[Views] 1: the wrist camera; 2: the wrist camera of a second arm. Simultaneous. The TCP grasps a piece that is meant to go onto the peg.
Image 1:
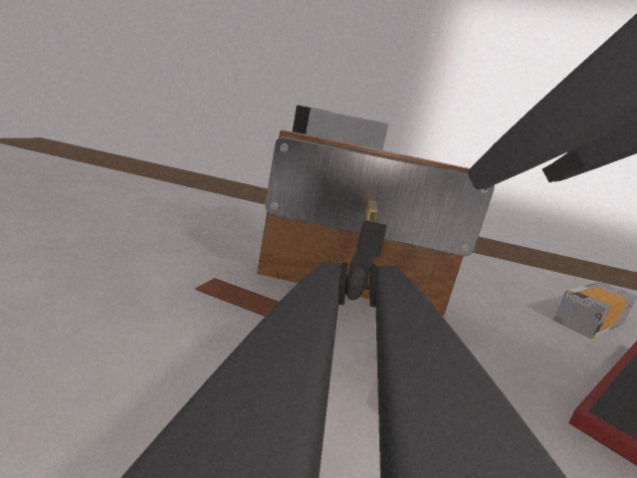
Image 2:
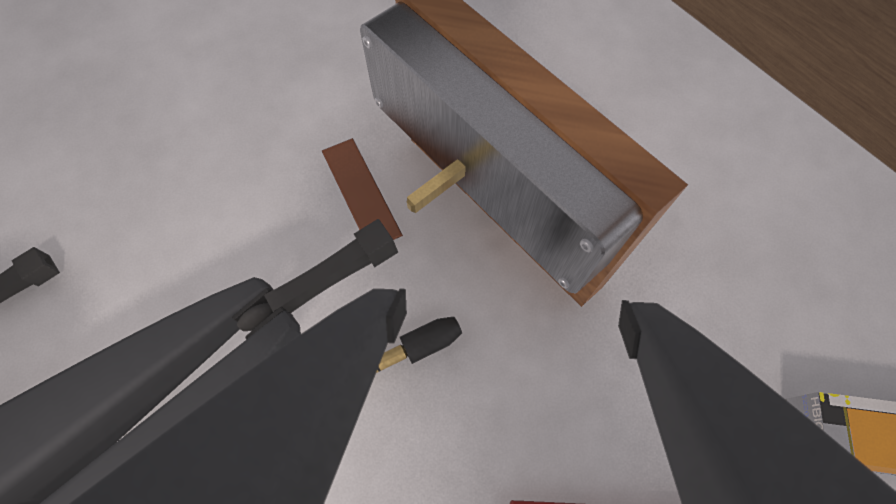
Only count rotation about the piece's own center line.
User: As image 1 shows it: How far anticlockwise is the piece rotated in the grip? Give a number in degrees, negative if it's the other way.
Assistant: -8.0
